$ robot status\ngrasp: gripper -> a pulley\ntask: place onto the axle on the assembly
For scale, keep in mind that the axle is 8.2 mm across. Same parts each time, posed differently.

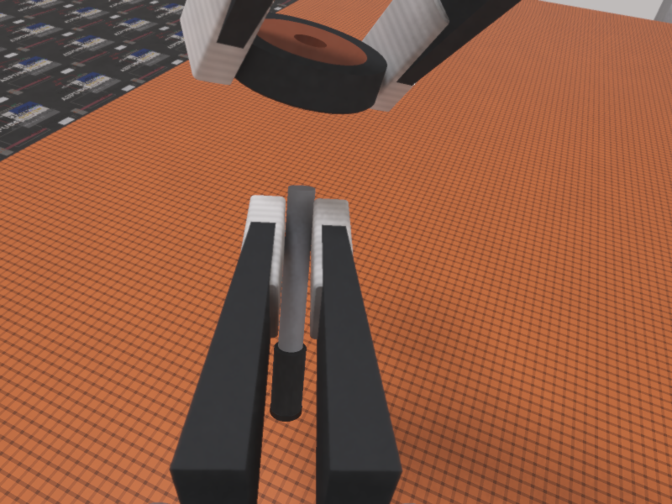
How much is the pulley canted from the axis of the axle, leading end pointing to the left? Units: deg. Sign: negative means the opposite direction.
10

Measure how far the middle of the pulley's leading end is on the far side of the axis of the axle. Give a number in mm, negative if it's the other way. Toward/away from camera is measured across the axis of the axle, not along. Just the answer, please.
4

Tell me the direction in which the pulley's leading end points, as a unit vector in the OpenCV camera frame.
[-0.27, 0.76, 0.59]

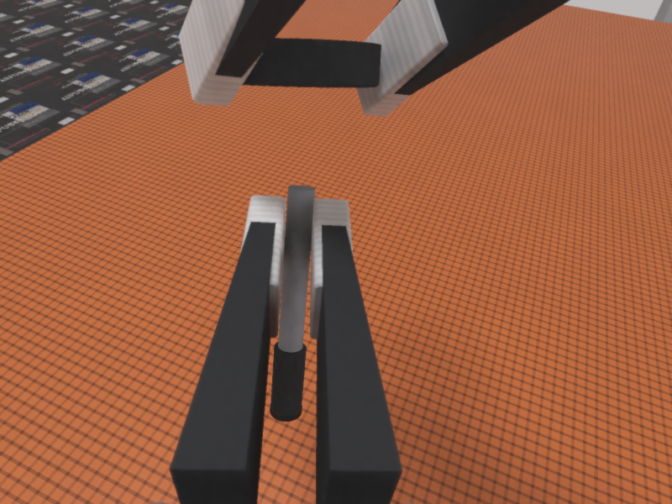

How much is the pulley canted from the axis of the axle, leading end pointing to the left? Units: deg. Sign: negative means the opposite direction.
-4

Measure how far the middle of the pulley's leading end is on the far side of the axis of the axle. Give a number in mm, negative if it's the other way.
3

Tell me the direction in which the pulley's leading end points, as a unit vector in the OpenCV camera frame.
[-0.02, 0.94, 0.35]

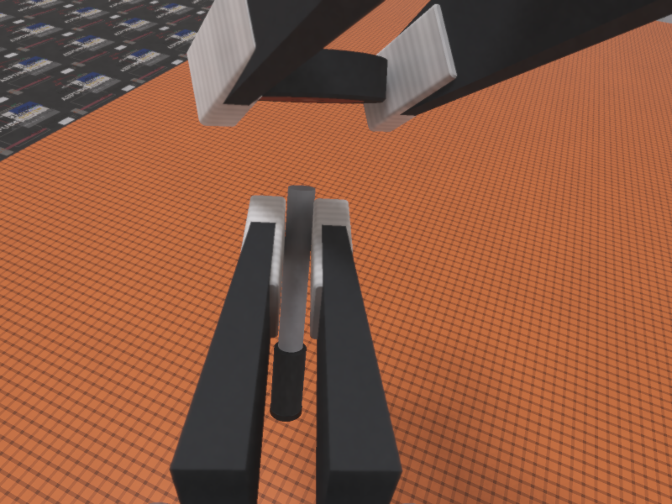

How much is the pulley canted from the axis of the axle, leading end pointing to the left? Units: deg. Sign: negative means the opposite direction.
-4

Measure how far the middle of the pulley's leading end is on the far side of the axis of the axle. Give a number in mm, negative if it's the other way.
1

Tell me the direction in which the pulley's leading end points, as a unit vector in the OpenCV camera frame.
[-0.03, 0.97, 0.25]

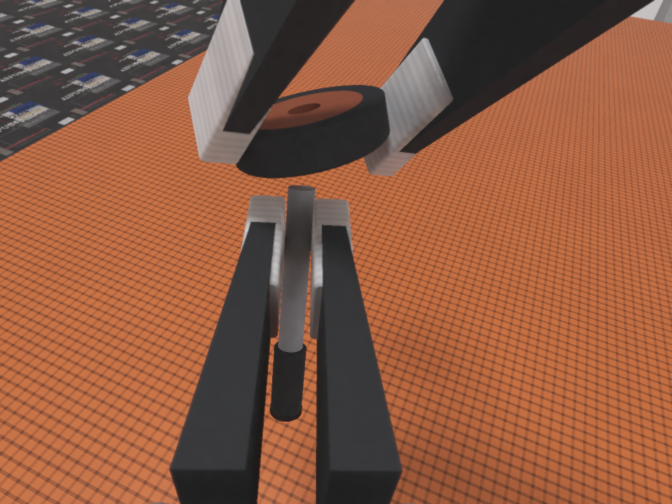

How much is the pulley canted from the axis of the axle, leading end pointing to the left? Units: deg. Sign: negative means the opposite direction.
-17

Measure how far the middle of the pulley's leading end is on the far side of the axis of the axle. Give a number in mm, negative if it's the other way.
-4

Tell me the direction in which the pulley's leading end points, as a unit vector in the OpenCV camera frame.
[0.20, 0.85, 0.49]

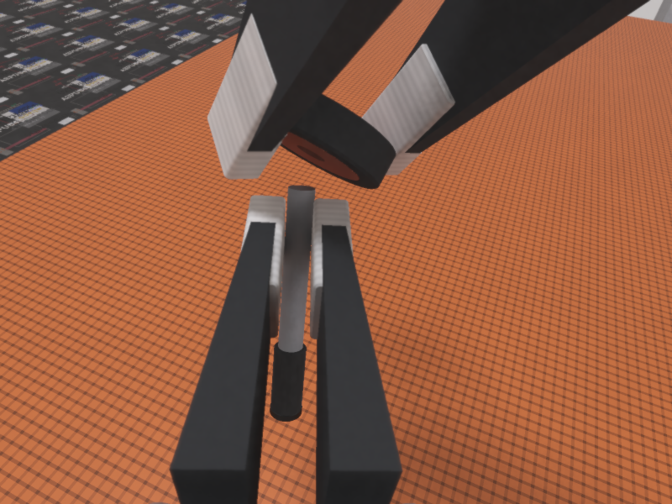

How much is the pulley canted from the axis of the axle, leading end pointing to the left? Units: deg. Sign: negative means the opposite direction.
24

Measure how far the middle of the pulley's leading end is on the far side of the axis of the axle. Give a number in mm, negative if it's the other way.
0

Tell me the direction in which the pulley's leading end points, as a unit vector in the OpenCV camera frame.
[-0.48, 0.88, 0.00]

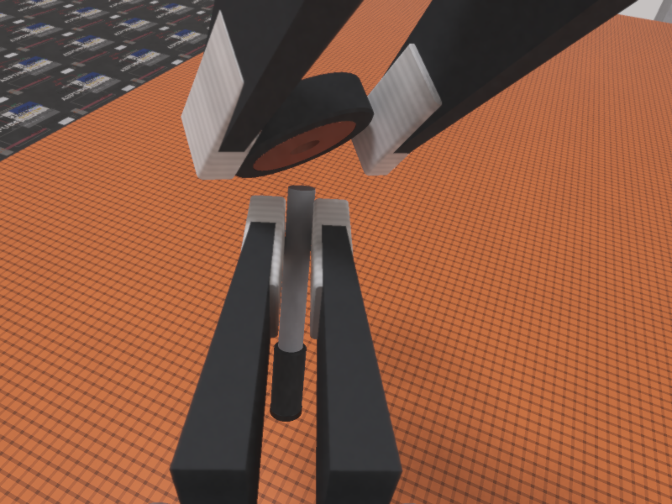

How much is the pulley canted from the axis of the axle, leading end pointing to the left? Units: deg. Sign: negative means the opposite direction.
-27

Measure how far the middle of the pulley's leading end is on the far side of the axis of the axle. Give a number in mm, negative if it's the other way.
0

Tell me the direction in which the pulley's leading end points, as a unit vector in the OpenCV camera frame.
[0.39, 0.92, -0.01]

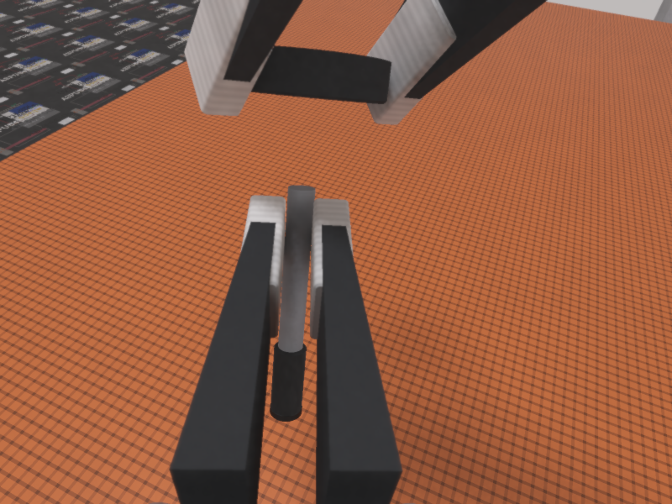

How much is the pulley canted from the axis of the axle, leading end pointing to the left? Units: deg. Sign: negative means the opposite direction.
0

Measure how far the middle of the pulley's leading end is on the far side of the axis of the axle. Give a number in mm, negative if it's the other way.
0

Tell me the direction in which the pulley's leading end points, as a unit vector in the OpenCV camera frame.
[-0.09, 0.95, 0.31]

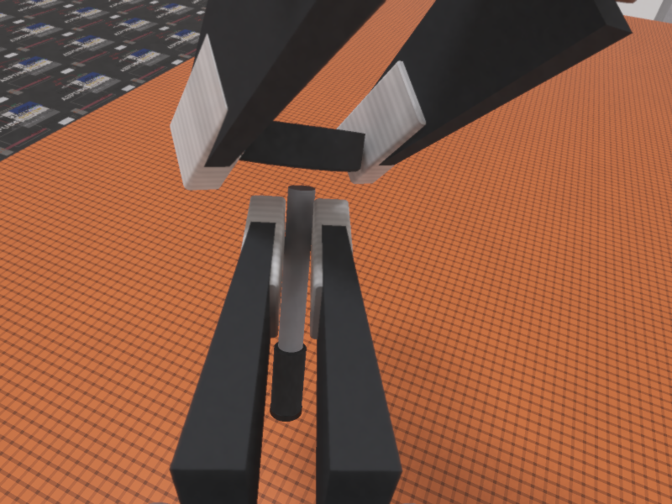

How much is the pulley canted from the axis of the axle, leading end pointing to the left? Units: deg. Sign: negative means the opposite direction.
2

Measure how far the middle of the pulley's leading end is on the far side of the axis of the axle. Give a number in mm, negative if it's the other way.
2

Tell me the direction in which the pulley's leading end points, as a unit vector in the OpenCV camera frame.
[-0.12, 0.97, 0.22]
